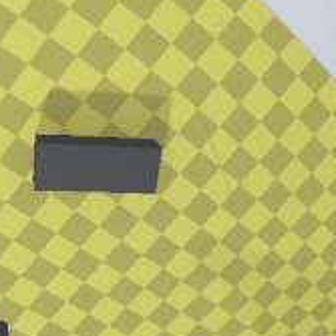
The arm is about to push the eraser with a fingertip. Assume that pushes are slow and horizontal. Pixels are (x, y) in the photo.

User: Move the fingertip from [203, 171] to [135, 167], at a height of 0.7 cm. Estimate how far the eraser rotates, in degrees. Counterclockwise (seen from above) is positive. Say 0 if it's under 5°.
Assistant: 0
